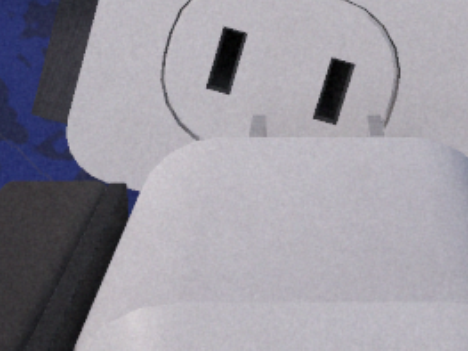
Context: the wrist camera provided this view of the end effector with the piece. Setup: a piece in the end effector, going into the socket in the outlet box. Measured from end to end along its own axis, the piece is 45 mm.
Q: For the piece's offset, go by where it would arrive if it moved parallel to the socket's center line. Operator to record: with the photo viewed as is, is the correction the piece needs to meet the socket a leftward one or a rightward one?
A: Leftward
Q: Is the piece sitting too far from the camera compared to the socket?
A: Yes
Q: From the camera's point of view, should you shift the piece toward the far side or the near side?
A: The near side
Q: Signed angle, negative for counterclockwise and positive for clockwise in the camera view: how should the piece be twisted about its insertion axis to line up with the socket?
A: 17°
